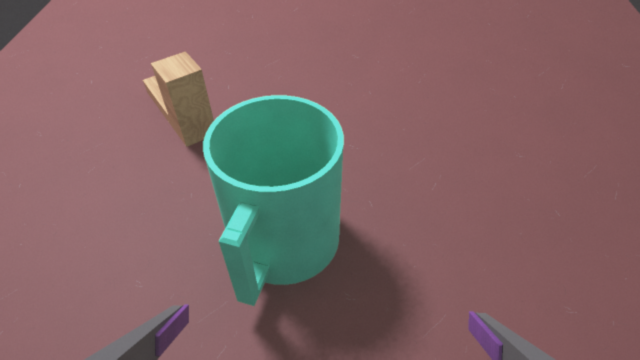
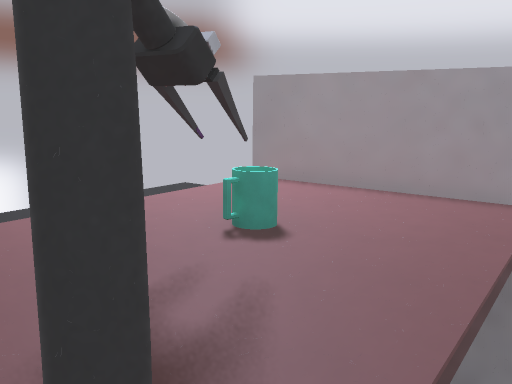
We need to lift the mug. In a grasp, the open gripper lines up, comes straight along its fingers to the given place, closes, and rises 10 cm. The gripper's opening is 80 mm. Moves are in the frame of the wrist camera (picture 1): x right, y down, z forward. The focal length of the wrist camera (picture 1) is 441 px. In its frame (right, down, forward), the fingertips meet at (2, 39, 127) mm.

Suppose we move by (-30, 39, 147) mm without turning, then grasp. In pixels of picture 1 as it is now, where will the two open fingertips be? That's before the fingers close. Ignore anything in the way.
(211, 304) and (340, 307)

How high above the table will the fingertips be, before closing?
30 mm

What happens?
The fingers miss it, and close on air.

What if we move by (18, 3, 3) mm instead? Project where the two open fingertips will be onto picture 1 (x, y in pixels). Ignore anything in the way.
(251, 321) and (525, 328)

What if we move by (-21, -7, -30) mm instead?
(55, 321) and (418, 330)
